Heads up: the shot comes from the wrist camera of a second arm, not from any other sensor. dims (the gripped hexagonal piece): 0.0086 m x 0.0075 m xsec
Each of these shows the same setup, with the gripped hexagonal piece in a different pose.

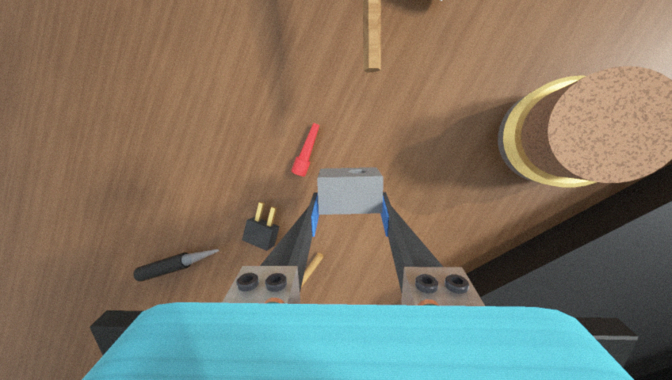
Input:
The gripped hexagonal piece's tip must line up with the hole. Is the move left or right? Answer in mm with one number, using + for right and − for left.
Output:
-7.0
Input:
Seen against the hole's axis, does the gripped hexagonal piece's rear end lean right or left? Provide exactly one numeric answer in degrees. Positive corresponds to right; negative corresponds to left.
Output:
-1
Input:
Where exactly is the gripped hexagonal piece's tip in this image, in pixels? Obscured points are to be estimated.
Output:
(372, 70)
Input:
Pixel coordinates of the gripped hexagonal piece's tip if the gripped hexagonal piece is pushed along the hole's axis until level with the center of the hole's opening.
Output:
(371, 167)

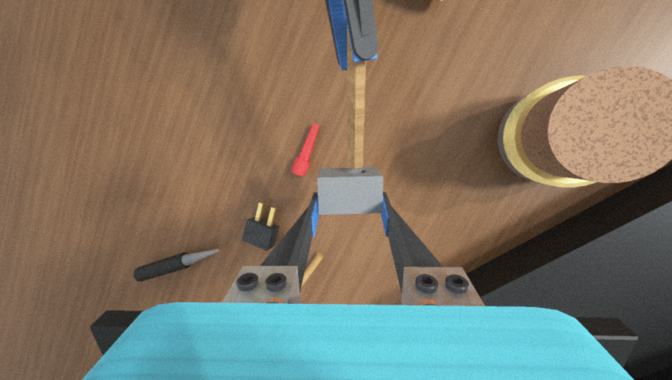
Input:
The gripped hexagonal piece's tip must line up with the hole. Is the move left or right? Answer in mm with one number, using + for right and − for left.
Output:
1.1
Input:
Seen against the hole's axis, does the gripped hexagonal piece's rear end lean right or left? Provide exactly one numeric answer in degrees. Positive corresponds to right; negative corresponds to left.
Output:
1
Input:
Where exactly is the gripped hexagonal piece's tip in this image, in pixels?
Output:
(355, 165)
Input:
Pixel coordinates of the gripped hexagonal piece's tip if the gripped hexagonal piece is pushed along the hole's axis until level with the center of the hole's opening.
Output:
(355, 171)

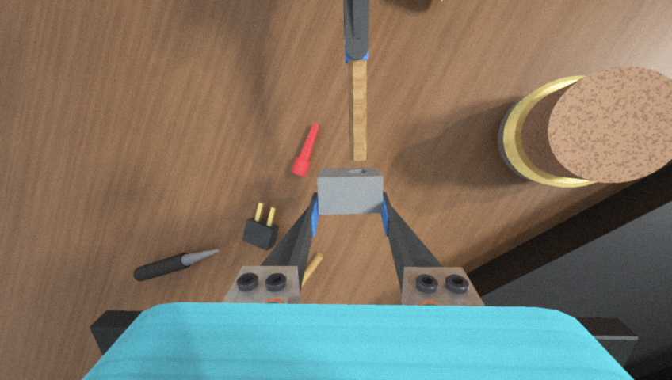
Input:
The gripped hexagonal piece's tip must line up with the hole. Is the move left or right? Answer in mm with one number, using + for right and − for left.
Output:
0.0
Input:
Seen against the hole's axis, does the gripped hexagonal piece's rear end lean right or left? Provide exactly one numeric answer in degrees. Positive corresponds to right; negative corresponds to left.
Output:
0
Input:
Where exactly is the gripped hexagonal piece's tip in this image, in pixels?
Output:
(357, 159)
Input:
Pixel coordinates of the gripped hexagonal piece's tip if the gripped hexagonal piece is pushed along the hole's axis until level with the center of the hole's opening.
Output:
(357, 171)
